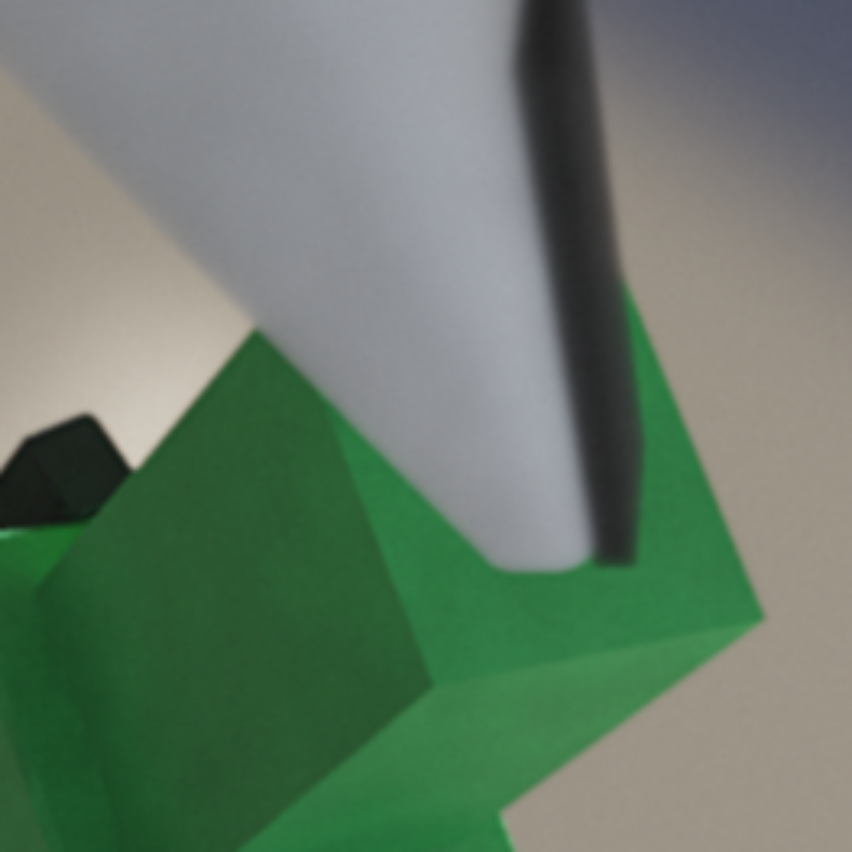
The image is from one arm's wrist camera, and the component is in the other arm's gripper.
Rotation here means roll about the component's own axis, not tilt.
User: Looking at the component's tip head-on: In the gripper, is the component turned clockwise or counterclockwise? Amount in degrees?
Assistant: clockwise, 16.0°
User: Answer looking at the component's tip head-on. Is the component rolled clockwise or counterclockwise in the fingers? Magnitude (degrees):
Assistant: clockwise, 16.0°
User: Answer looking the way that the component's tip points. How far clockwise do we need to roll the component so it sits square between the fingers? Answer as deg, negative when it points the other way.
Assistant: +16.0
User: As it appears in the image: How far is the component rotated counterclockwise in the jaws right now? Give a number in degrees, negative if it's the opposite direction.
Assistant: -16.0
